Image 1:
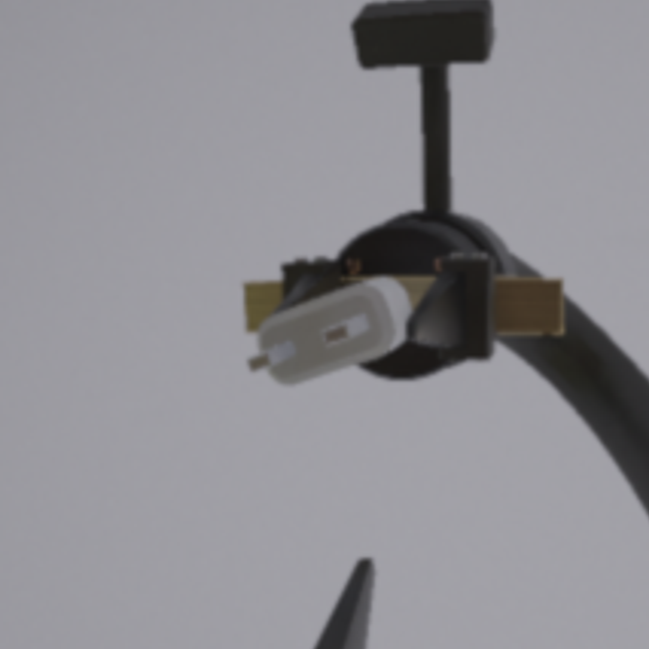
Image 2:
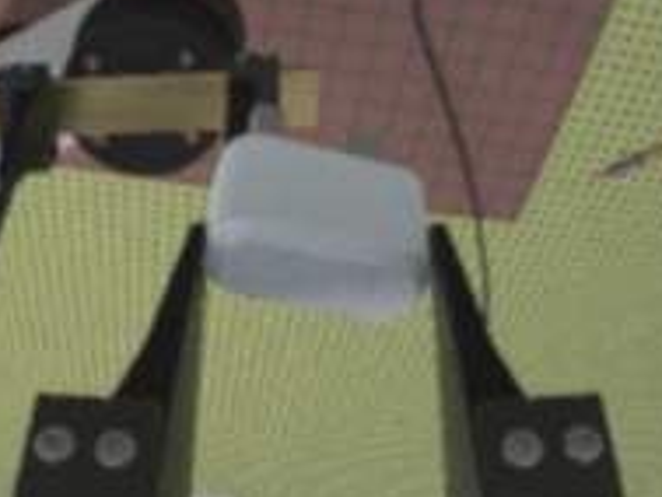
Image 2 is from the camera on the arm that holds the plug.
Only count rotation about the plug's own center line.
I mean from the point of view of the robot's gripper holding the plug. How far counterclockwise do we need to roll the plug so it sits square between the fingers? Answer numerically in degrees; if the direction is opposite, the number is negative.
18
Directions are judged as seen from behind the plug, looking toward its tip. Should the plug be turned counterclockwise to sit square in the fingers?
yes
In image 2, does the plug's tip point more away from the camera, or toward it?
away
